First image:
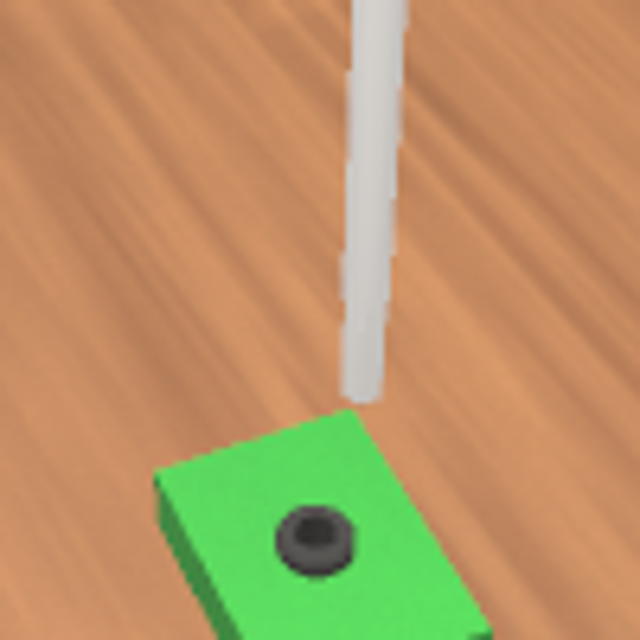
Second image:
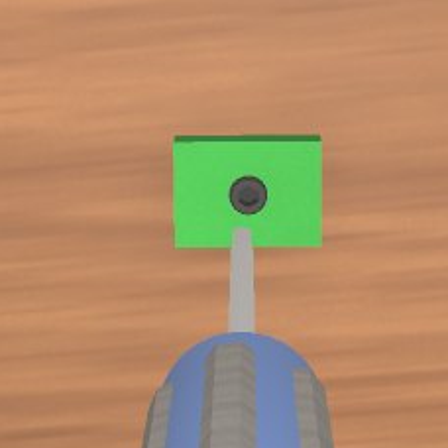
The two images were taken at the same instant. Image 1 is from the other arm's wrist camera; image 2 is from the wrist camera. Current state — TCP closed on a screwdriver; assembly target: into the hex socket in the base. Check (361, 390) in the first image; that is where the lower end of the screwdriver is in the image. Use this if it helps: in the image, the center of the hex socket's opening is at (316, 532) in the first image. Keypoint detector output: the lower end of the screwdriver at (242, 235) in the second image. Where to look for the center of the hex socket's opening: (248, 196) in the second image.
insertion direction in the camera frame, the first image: [0.10, 0.71, 0.70]
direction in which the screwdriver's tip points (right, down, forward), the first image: [0.10, 0.71, 0.70]
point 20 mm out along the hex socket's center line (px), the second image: (248, 222)
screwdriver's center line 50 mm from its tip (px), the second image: (241, 321)
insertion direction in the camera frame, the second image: [0.00, -0.21, 0.98]
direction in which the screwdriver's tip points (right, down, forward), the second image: [0.00, -0.21, 0.98]
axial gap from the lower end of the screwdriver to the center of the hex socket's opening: 17 mm
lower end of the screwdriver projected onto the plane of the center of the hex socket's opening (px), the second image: (242, 213)
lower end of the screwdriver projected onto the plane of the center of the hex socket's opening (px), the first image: (355, 531)
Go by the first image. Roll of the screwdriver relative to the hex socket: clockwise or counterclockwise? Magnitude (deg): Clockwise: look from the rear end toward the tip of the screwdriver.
0°
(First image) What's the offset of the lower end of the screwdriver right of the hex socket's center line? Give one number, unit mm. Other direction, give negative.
3
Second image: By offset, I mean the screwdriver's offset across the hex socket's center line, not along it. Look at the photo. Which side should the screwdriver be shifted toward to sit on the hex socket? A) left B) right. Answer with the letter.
B
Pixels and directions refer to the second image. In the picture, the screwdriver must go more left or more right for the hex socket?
More right
